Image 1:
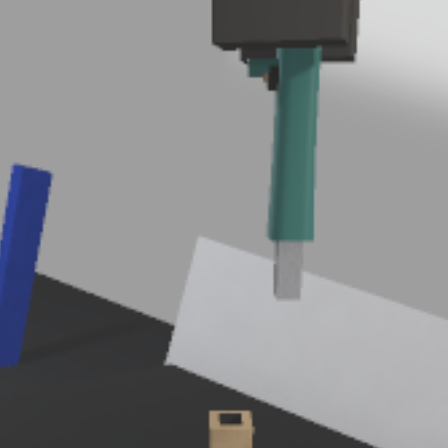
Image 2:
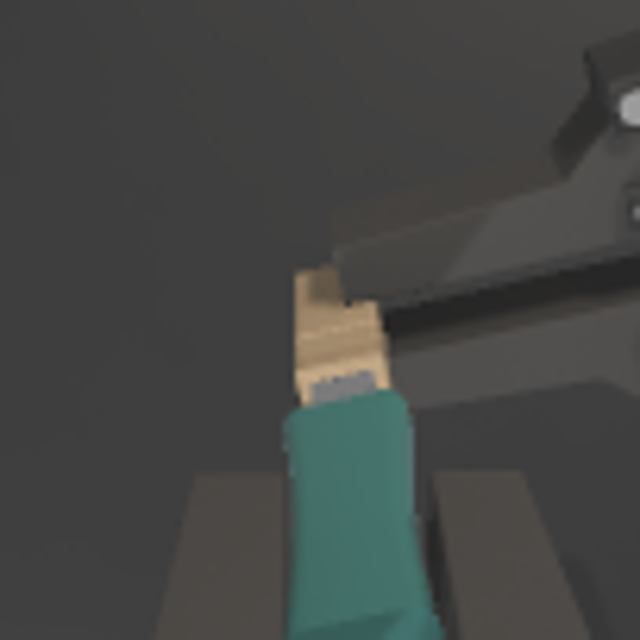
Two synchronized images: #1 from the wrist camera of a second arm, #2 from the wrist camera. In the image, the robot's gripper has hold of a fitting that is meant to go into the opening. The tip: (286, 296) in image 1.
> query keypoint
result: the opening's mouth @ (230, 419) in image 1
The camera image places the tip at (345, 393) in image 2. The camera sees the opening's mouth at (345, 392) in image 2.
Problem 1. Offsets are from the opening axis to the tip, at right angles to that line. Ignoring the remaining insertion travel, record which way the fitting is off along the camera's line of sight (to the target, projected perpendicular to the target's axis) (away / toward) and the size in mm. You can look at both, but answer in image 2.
Toward, 10.7 mm

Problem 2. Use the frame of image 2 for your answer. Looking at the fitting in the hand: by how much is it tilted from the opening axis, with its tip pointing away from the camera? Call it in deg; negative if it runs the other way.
0.1

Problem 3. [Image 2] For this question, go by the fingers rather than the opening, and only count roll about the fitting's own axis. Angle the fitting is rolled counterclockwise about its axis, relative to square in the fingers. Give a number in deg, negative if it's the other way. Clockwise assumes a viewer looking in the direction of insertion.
13.6

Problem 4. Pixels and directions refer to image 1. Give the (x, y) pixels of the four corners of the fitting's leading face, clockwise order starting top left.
(273, 293), (295, 293), (300, 299), (276, 299)

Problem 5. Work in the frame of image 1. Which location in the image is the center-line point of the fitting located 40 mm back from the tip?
(297, 61)

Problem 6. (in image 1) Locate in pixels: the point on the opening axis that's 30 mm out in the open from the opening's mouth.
(232, 274)

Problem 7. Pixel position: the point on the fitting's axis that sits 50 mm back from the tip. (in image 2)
(360, 599)

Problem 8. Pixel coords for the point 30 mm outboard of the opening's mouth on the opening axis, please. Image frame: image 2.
(351, 488)

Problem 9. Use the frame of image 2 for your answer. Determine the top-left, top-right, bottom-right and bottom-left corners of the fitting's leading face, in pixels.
(310, 383), (372, 369), (381, 403), (319, 417)

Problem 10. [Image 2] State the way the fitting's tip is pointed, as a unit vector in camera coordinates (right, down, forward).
[0.00, -0.41, 0.91]

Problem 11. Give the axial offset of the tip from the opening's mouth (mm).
26.1 mm

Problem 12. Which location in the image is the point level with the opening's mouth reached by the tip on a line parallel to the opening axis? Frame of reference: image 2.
(340, 318)

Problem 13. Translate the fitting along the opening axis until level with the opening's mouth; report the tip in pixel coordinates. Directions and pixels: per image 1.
(280, 422)
